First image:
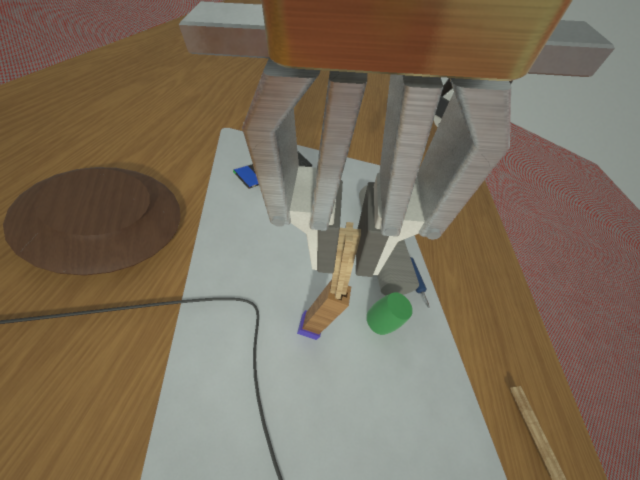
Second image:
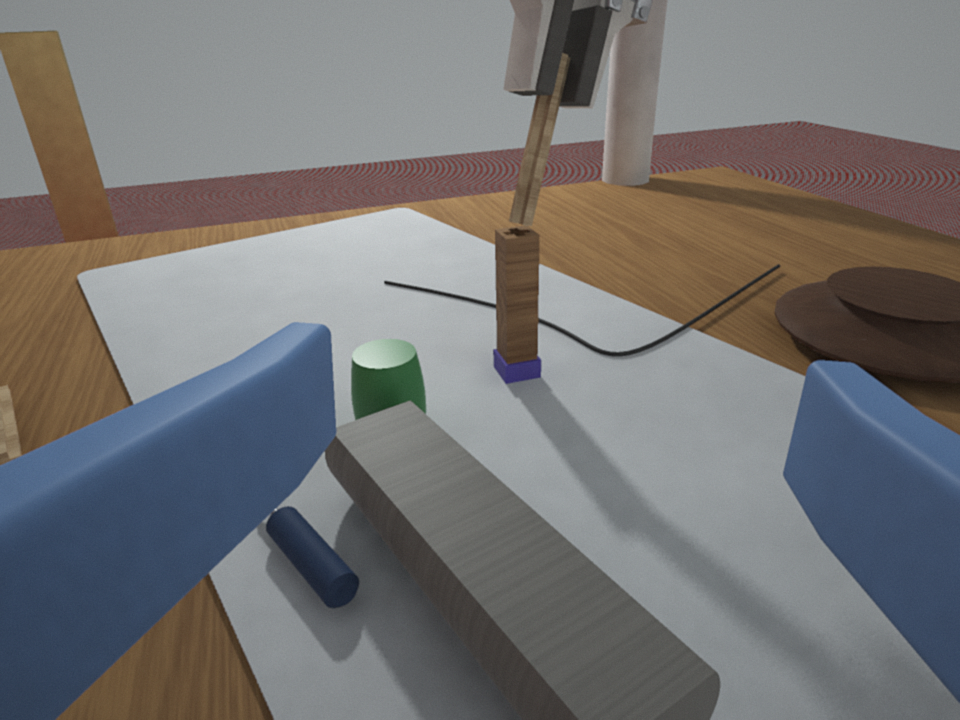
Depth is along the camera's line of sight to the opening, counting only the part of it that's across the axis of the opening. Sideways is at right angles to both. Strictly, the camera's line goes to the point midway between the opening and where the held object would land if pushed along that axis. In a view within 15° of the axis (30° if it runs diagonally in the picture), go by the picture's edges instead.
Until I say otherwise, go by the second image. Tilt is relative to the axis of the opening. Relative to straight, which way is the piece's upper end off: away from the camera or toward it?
Its upper end is off away from the camera.
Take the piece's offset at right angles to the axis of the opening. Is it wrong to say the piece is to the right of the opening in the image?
No
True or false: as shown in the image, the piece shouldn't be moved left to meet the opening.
False
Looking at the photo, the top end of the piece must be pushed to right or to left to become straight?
left
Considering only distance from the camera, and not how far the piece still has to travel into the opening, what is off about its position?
It is too far from the camera
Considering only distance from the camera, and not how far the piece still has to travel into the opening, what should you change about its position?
Move it closer to the camera
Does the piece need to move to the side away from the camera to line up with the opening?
No
